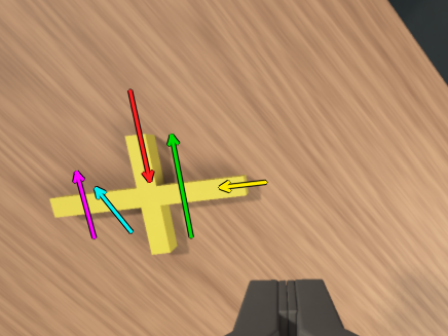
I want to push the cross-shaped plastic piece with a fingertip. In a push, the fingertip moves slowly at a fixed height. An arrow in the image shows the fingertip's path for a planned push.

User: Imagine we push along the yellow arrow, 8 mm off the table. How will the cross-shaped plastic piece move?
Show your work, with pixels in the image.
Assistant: The push goes from (265, 182) to (220, 187).
In the image, it goes mostly left.
The center of mass is at (153, 195).
The push's line passes through the center of mass.
Pushing left, through the center of mass, slides it with almost no turn.
Answer: It slides along with almost no turn.
